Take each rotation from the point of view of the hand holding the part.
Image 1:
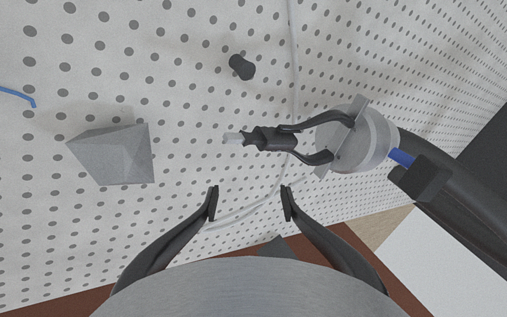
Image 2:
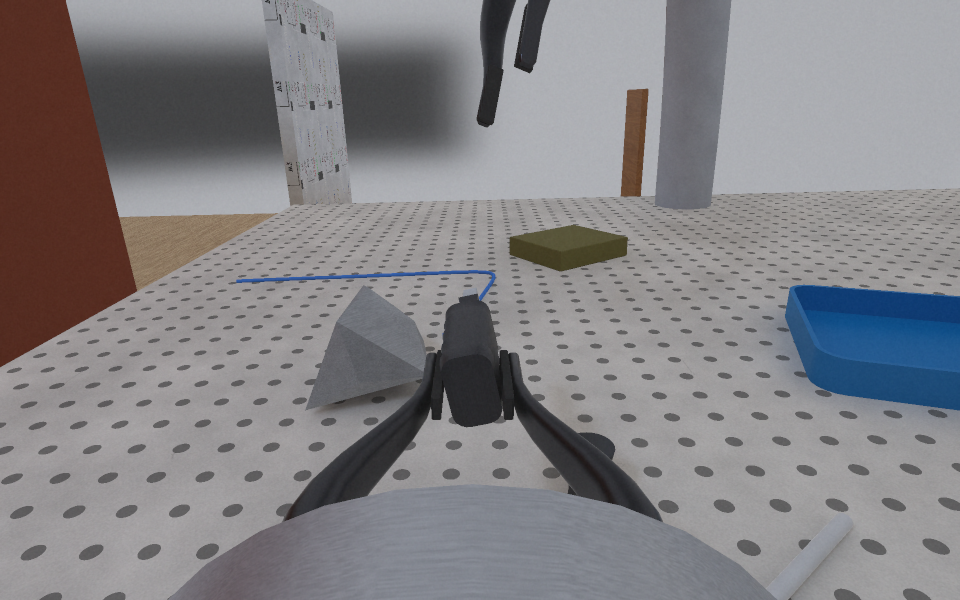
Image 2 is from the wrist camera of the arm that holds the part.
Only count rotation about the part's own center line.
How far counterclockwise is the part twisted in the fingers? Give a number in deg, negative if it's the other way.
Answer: 12

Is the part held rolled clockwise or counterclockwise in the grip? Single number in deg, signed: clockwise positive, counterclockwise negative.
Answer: -12
